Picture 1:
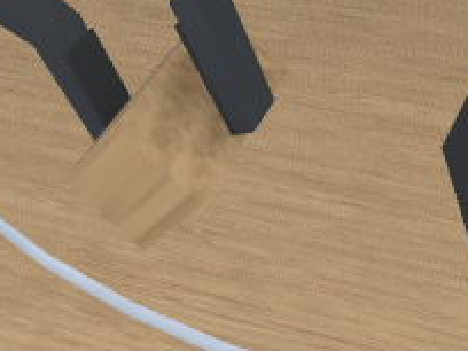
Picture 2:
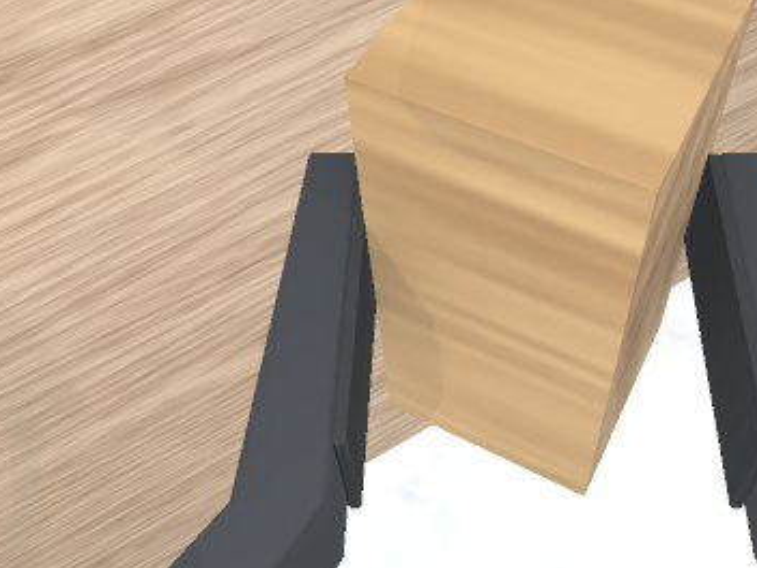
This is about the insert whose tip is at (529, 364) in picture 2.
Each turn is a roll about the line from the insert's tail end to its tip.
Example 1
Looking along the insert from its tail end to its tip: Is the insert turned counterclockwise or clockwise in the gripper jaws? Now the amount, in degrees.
Clockwise, 27°

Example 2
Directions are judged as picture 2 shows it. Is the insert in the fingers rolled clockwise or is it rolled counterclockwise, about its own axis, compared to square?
Clockwise
